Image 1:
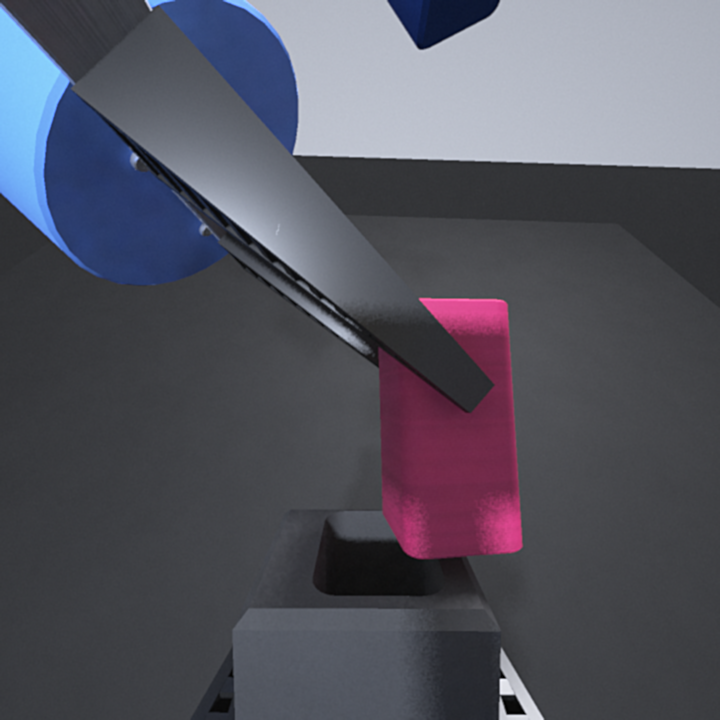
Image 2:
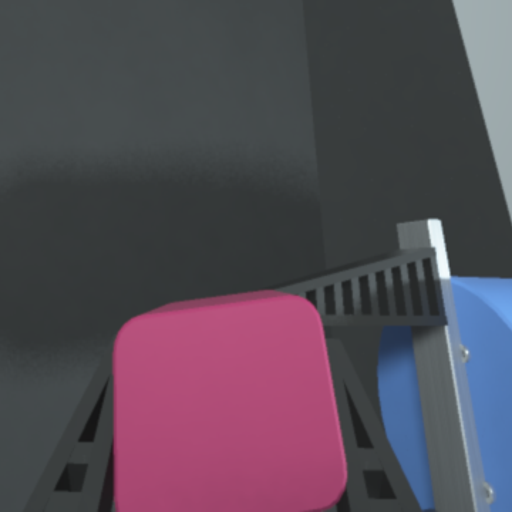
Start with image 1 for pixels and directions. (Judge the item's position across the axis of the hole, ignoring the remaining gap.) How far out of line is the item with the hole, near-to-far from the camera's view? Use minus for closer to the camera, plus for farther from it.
+2.9 mm
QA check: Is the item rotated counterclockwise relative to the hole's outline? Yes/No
Yes
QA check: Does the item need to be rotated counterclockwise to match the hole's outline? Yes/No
No
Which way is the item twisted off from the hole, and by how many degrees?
Counterclockwise, 7.7°
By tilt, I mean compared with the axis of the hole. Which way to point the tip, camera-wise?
Away from the camera.
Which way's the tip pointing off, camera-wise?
Toward the camera.
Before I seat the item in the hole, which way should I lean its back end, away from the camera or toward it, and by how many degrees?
Toward the camera, by 9.4 degrees.
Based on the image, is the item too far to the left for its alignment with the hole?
No
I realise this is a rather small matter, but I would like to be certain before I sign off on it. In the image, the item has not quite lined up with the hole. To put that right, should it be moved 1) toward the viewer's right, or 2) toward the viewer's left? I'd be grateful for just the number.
2
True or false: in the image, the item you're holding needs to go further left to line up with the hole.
True
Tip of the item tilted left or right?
Right
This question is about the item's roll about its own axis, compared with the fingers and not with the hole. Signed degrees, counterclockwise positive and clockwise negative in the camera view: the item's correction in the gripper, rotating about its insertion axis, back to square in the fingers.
-7.7°
